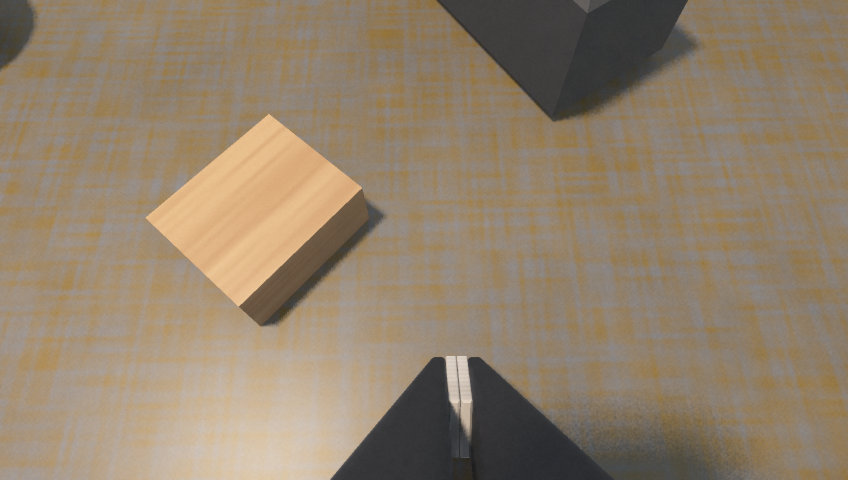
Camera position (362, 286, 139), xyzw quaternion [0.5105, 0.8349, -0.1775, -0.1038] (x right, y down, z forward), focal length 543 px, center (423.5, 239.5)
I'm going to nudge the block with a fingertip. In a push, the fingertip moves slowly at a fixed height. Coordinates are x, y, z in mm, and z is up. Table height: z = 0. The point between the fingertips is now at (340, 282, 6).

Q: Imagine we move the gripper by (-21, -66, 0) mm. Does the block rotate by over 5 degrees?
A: Yes
